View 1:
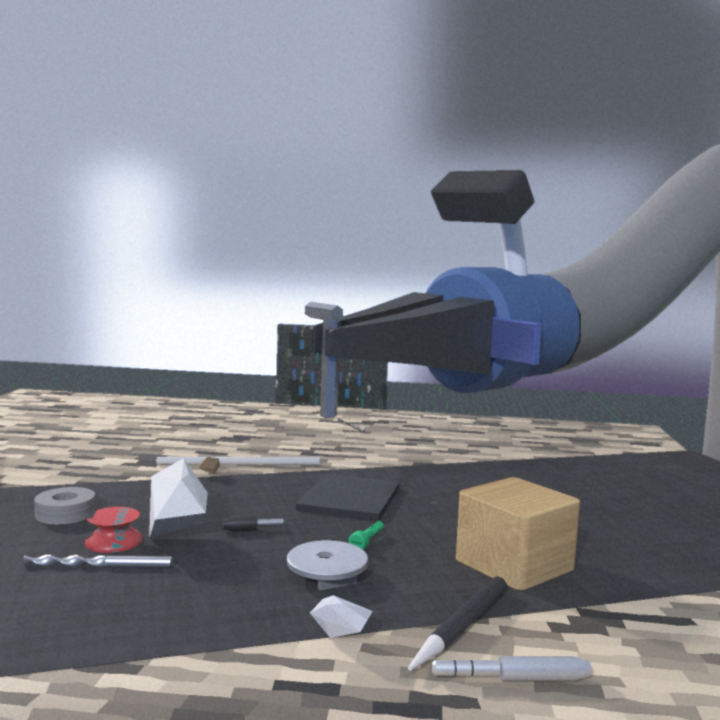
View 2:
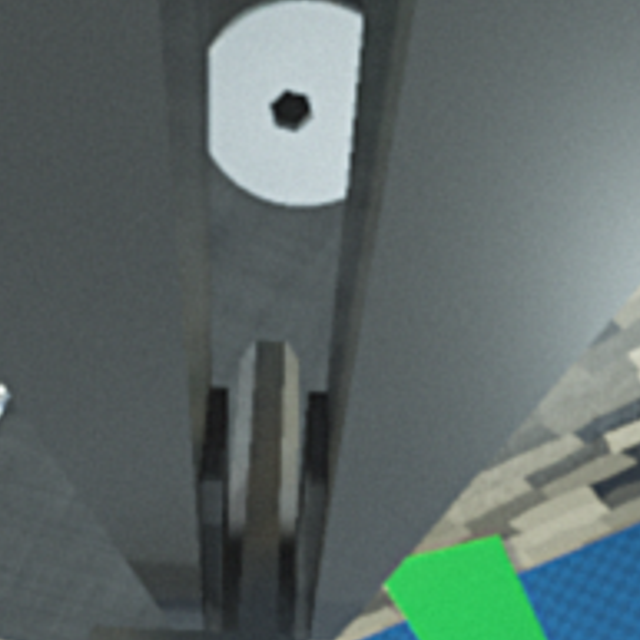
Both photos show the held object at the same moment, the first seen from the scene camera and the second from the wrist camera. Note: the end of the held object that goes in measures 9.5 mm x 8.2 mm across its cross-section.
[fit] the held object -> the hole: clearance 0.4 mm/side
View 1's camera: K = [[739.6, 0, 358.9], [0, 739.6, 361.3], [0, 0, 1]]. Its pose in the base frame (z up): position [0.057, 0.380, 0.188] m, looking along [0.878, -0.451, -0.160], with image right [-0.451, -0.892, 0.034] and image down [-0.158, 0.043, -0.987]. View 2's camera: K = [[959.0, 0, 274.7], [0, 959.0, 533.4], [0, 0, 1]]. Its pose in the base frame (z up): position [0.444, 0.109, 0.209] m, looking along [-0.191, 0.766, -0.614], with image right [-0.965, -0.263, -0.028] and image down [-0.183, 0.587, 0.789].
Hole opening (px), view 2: [291, 111]
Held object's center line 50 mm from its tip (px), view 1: [331, 326]
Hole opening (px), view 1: [324, 554]
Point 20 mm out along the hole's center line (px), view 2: [289, 162]
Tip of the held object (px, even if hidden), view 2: [270, 358]
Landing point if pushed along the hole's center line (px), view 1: [324, 553]
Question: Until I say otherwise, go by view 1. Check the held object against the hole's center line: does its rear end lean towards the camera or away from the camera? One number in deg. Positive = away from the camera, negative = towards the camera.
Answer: 0
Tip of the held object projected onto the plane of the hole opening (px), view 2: [281, 104]
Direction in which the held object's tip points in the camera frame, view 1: [-0.04, 0.99, 0.15]
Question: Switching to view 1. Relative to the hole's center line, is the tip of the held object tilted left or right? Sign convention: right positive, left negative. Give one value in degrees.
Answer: 0
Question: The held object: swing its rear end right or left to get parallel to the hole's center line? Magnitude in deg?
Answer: 0 degrees
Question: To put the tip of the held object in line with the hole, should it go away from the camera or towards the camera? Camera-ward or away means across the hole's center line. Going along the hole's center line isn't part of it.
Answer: Towards
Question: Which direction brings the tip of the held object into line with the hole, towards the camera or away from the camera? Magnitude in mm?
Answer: Towards, 2.5 mm
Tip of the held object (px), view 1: [328, 416]
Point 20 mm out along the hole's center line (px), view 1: [325, 521]
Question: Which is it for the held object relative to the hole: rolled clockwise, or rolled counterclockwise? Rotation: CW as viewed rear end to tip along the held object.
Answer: Counterclockwise
